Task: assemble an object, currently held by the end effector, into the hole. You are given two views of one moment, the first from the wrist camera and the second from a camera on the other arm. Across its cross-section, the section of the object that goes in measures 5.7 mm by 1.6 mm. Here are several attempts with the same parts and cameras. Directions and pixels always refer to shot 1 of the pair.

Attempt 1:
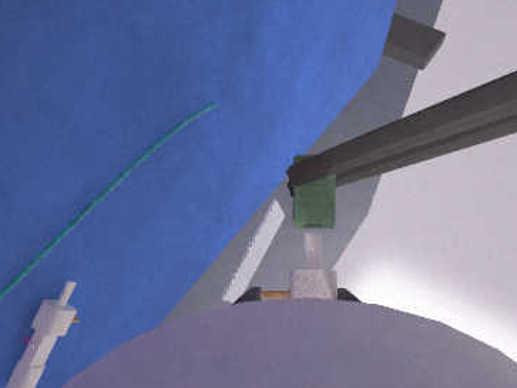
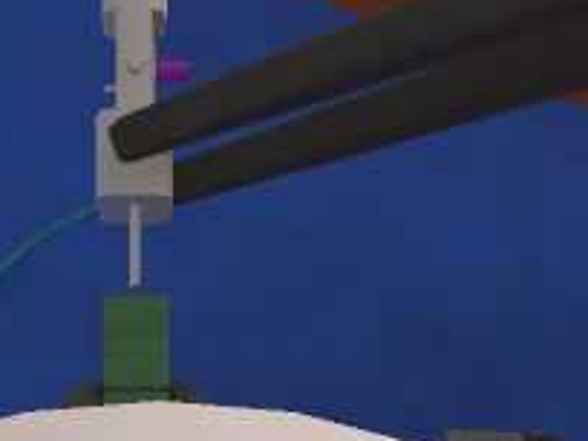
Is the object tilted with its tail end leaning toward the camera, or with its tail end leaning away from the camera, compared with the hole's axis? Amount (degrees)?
0°
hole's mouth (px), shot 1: [313, 225]
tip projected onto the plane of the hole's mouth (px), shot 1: [313, 225]
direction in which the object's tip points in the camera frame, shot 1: [0.02, -0.99, 0.14]

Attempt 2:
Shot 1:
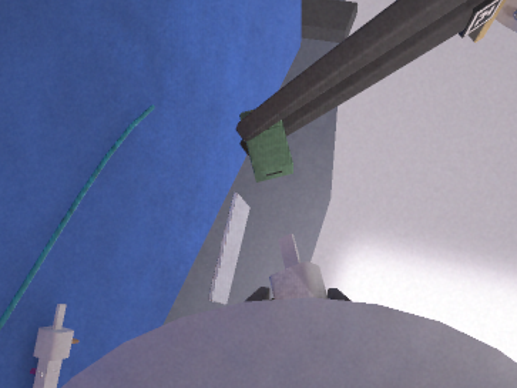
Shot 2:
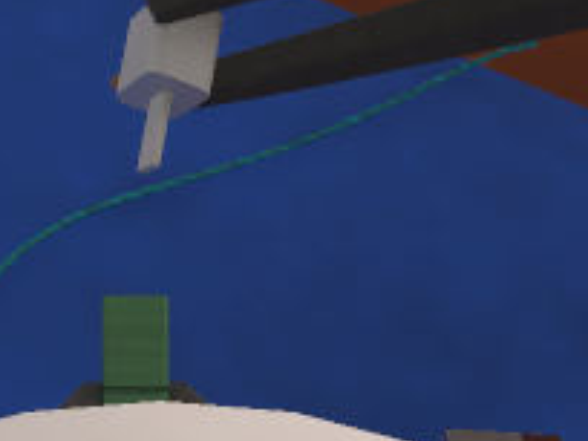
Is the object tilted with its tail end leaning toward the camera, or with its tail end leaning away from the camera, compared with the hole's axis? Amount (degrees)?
10° toward
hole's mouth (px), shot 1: [274, 173]
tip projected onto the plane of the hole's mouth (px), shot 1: [268, 172]
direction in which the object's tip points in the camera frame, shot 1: [-0.23, -0.92, 0.31]
